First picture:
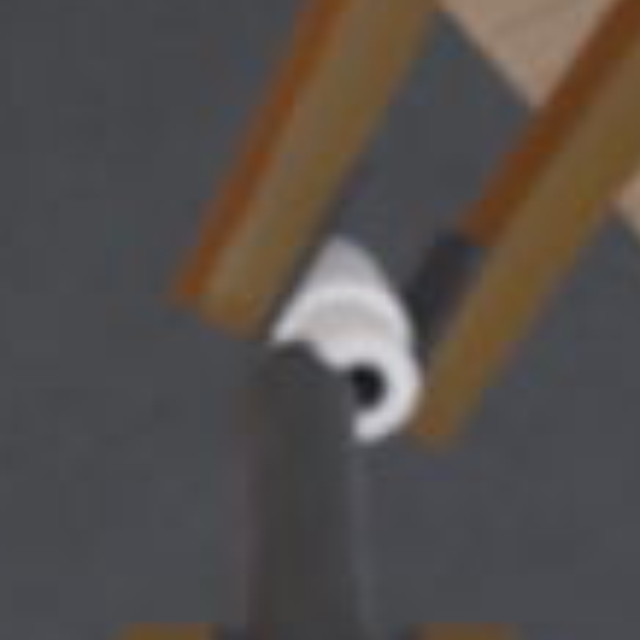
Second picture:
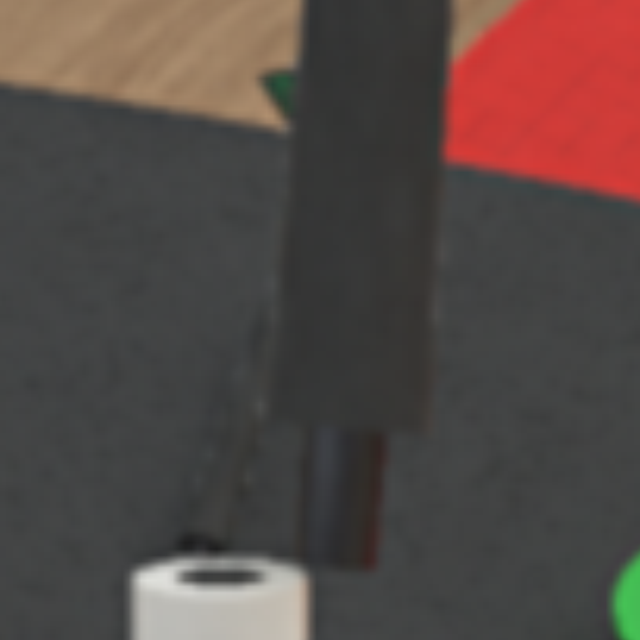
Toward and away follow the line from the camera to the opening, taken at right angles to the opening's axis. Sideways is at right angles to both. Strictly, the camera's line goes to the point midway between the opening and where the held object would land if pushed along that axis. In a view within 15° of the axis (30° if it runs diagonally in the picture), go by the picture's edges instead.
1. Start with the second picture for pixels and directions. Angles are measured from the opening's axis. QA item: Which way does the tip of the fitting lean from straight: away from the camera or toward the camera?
The tip leans 8° toward the camera.
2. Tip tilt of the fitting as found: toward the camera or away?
As found, the tip is tilted 8° toward the camera.
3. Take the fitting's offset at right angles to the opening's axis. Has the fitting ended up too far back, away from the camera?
Yes
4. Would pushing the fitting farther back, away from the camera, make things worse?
Yes
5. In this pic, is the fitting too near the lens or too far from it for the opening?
Too far
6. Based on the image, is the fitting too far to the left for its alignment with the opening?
No
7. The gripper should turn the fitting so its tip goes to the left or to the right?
So the tip goes to the right.
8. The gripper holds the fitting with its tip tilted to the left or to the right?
The tip is tilted to the left.
